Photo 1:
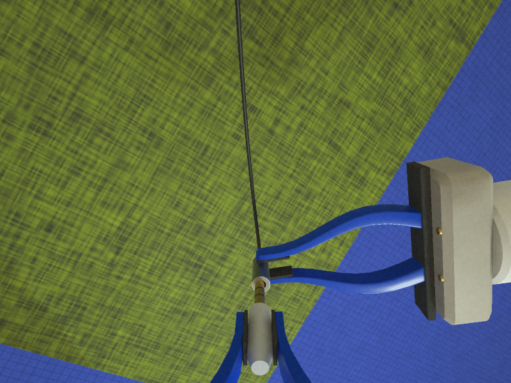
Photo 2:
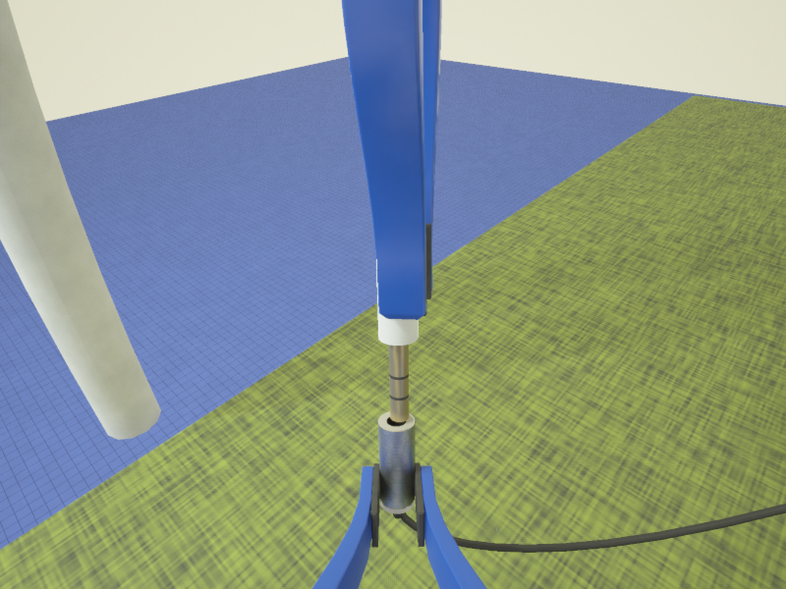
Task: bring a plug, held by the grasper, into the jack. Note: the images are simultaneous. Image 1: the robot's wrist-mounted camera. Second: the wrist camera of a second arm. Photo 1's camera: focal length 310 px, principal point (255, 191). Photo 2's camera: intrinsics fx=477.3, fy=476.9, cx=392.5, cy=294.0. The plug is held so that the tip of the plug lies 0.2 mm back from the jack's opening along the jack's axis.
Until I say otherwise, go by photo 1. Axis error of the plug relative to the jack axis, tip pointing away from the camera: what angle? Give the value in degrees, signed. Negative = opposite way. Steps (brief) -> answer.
If it were straight, the plug would be seen about 31° from end-on
It's seen about 32° from end-on
Its tail end leans 32 - 31 = 1° farther from the camera, so its tip points closer to the camera
So: -1
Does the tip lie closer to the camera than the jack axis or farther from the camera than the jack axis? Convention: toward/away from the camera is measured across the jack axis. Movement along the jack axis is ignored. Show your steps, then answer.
Photo 1: tip at (259, 283), jack at (261, 284)
Photo 2: tip at (399, 419), jack at (396, 420)
Let g be the gap along the axis, d the offset away from photo 1's camera, and s the offset to the right in photo 1
s ≈ -1.0 mm
In photo 1 it looks -0.7 mm out along the axis: 0.52 g + 0.85 d = -0.7
In photo 2 it looks 0.6 mm out along the axis: 0.83 g + 0.09 d - 0.55 s = 0.6
Solving: g = 0.2 mm, d = -0.9 mm
So: Closer
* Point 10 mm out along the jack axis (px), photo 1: (261, 293)
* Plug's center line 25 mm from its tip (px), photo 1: (259, 306)
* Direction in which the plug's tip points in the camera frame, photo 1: [0.01, -0.26, 0.97]
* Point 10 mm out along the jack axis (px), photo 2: (396, 394)
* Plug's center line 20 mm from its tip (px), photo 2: (398, 365)
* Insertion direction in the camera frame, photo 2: [0.01, 0.95, 0.32]
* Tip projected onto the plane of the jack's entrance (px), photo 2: (399, 419)
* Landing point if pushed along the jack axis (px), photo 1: (259, 283)
